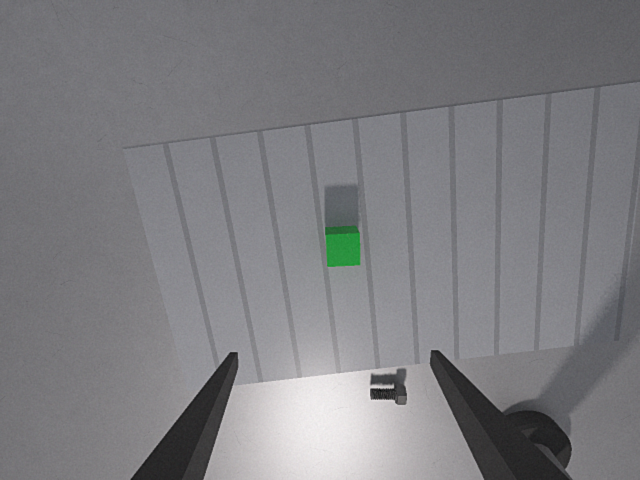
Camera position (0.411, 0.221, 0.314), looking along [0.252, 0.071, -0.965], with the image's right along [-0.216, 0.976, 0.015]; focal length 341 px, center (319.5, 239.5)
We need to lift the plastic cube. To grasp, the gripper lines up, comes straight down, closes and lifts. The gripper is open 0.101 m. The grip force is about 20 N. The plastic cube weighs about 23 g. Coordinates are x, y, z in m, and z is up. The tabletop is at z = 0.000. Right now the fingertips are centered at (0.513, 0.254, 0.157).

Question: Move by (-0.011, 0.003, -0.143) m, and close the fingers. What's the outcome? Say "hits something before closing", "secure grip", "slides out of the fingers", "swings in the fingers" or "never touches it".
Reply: secure grip

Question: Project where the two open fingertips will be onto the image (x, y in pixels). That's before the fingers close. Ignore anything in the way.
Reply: (277, 256) and (386, 255)

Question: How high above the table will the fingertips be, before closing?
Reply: 0.014 m
